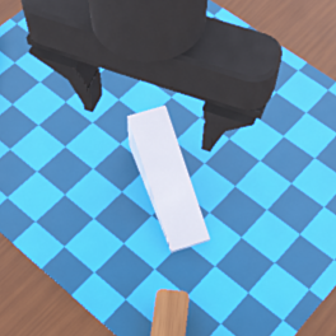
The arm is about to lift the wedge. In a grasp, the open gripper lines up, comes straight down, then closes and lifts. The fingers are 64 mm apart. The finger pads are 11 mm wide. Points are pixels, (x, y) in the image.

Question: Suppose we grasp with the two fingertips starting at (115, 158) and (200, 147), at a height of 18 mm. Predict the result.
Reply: It's held firmly, and lifts cleanly.
